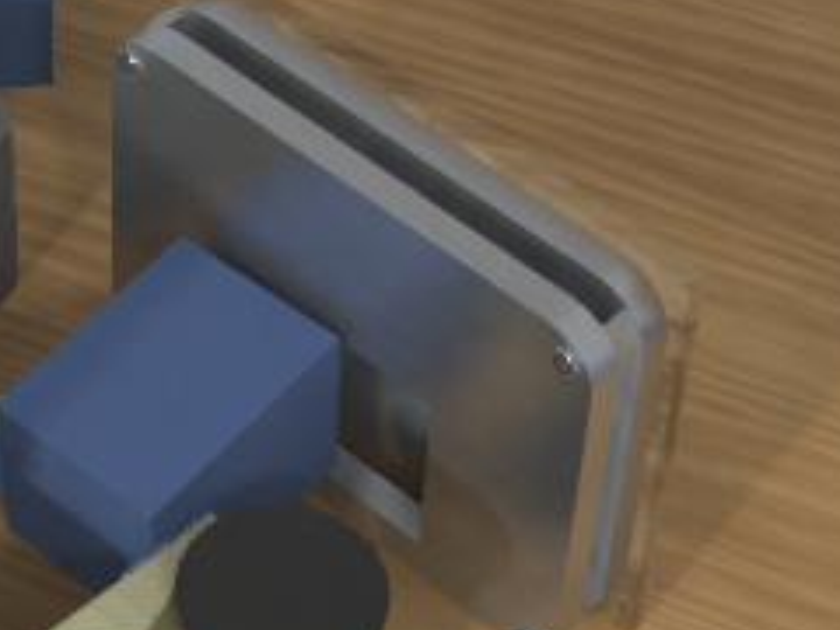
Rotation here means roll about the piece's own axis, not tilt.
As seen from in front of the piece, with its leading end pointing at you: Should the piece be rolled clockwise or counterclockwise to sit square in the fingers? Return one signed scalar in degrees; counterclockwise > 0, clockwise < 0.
0
